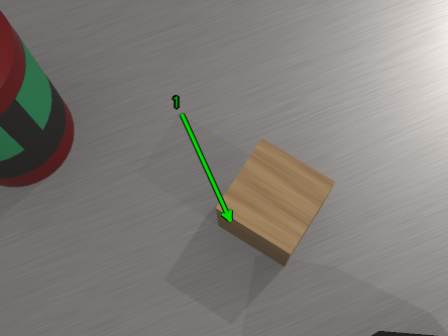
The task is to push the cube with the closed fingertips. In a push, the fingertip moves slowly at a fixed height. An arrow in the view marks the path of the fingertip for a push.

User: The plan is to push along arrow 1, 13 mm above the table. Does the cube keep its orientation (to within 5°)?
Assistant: No.
